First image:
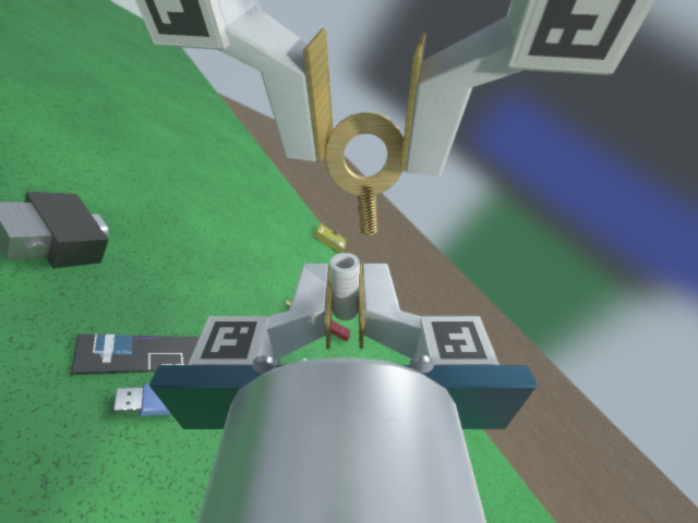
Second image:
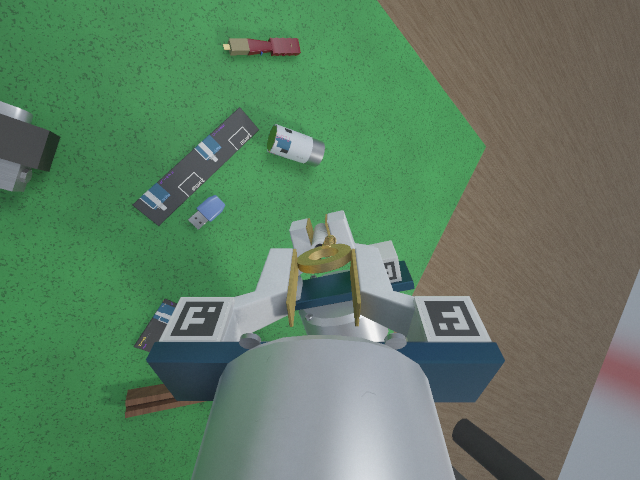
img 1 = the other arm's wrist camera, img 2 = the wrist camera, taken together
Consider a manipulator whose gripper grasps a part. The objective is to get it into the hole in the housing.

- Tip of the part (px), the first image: (367, 231)
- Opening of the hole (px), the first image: (344, 262)
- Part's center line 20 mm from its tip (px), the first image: (365, 169)
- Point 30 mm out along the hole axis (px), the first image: (343, 174)
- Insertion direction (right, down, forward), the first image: [0.00, 0.77, 0.64]
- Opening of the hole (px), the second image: (320, 249)
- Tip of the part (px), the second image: (330, 240)
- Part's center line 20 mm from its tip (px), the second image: (325, 254)
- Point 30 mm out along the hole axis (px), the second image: (317, 282)
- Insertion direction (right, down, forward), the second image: [0.04, -0.45, 0.89]
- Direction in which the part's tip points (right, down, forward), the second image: [0.14, -0.31, 0.94]
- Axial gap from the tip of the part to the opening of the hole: 0.70 cm
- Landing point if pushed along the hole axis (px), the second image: (330, 234)
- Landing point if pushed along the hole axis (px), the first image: (367, 248)
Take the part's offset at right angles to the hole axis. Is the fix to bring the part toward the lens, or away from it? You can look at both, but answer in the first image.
Toward the lens, 7.4 mm.
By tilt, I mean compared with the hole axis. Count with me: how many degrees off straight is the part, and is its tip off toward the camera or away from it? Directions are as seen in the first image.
10 degrees, toward the camera.
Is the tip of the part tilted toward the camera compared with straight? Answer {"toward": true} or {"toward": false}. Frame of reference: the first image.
{"toward": true}
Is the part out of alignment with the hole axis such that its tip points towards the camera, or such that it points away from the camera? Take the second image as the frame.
Away
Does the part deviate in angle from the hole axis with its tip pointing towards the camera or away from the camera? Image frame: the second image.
Away
